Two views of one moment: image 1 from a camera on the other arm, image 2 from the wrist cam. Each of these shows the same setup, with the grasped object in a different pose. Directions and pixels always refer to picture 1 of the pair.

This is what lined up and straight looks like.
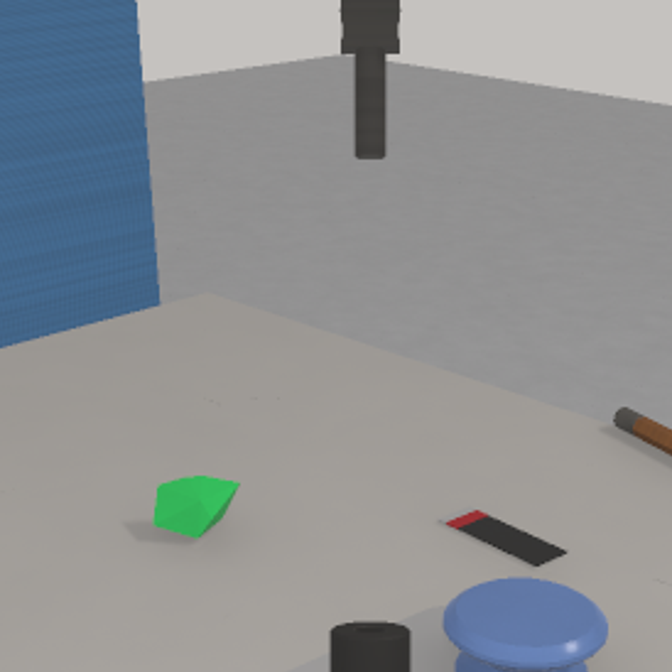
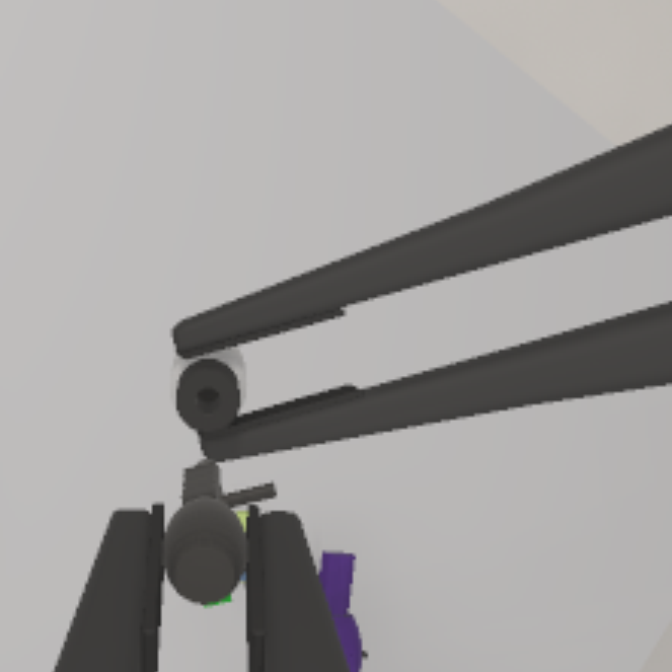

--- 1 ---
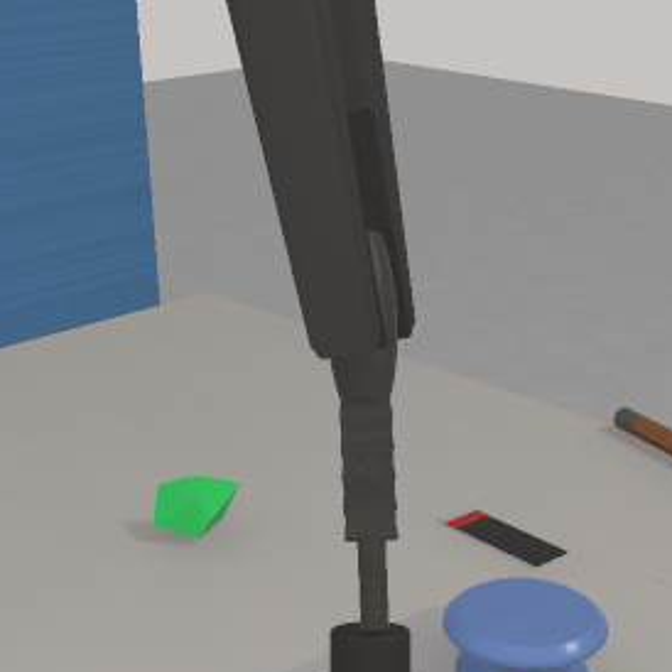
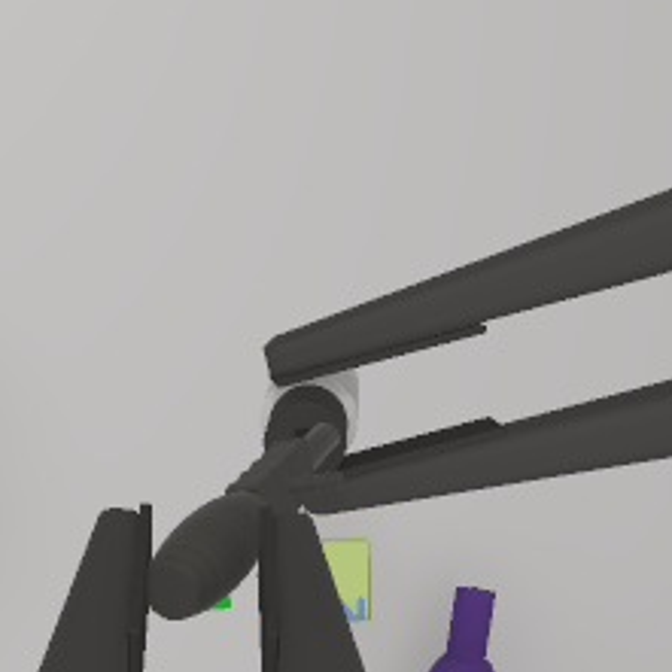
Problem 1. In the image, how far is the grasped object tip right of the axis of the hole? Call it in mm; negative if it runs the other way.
0.7
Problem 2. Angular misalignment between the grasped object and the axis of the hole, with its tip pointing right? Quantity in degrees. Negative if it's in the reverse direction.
2
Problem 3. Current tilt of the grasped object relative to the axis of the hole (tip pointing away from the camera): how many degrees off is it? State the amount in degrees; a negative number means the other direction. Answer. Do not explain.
-18
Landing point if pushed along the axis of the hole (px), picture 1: [375, 634]

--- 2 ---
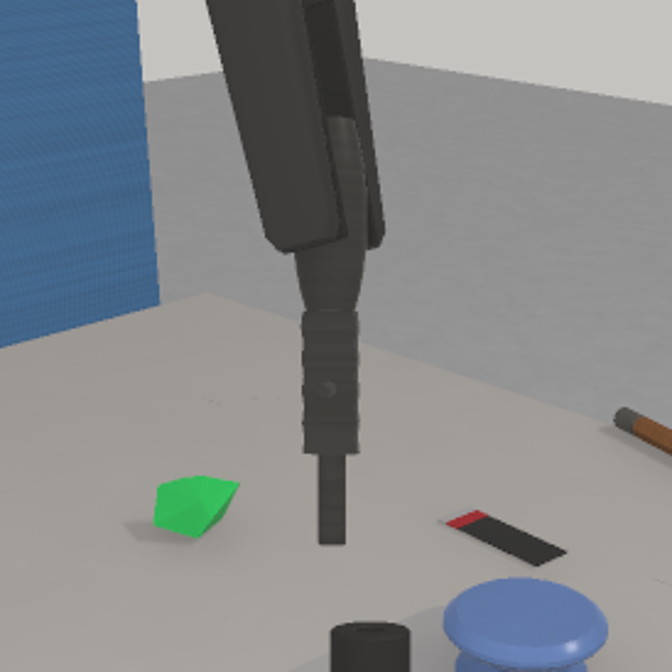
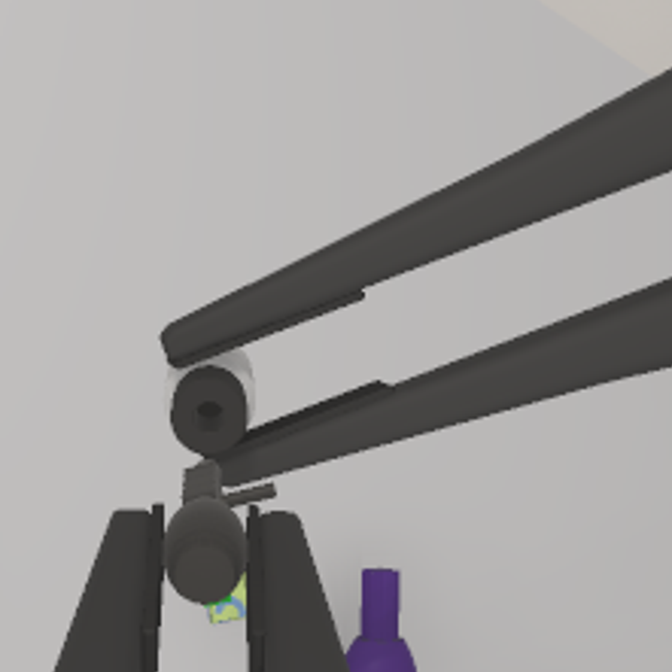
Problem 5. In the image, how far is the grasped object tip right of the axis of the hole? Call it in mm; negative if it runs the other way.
-5.4
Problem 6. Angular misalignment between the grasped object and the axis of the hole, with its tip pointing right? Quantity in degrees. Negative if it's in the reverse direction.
0
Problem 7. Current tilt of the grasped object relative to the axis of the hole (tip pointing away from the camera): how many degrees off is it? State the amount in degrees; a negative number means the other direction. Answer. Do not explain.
0
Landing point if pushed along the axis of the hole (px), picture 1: [332, 625]

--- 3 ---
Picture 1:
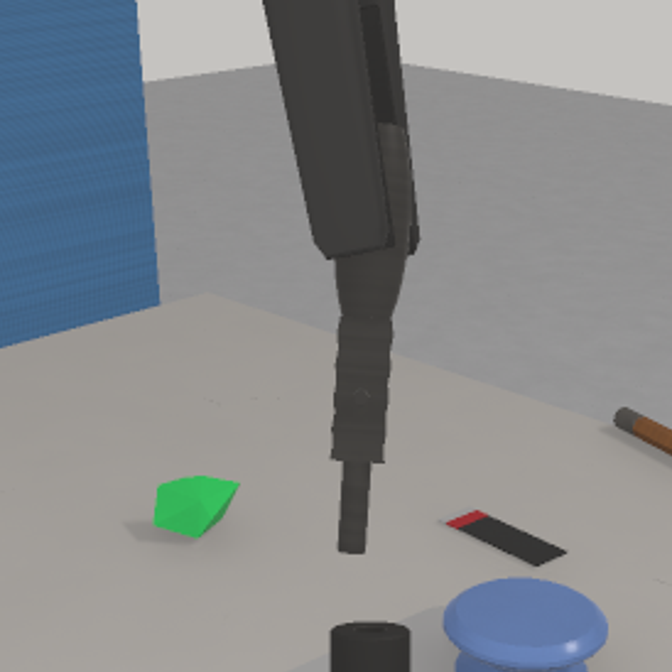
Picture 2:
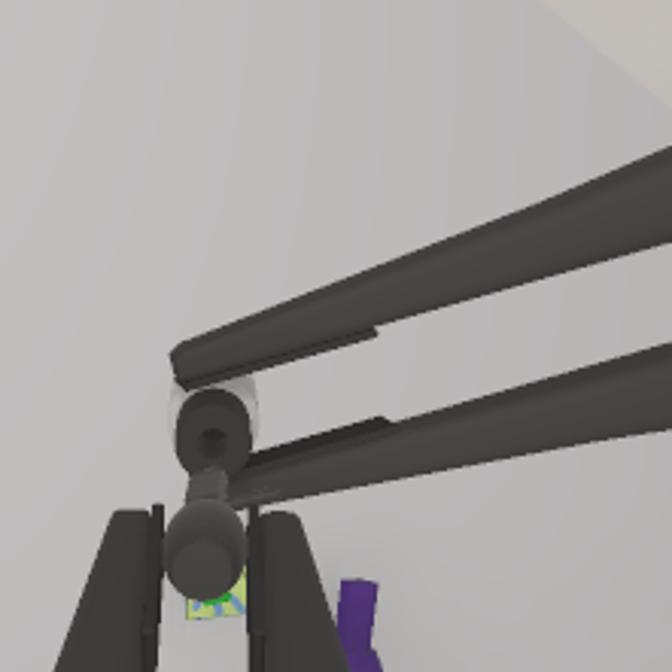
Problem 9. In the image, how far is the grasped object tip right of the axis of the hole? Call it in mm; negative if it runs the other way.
-2.7
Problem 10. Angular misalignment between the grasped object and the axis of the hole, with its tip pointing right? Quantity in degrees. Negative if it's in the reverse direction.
-4
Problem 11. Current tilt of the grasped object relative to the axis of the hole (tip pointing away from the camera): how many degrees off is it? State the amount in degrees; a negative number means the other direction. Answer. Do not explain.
0
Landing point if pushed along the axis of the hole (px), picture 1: [351, 628]

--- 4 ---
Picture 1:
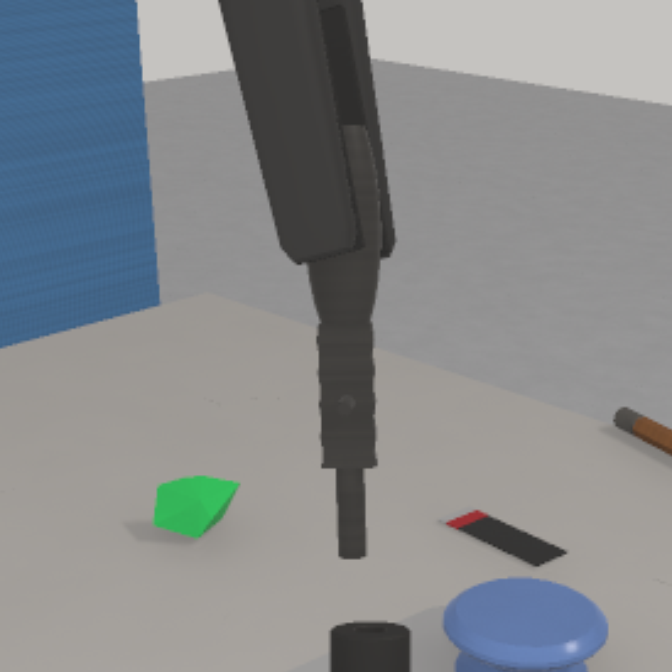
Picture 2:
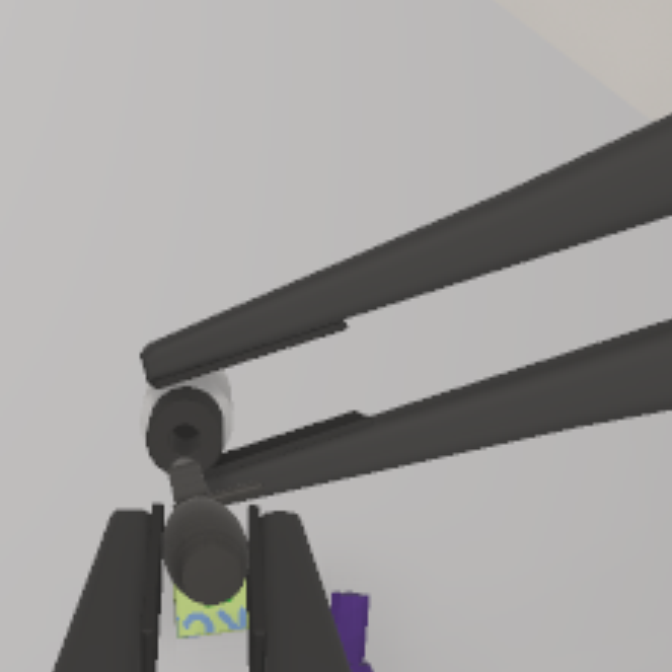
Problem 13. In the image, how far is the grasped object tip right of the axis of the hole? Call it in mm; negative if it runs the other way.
-2.5
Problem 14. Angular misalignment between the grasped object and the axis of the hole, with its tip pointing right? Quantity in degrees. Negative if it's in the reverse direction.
2
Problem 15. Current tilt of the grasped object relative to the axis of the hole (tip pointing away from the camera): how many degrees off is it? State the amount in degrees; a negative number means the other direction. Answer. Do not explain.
4
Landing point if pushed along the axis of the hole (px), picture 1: [352, 628]
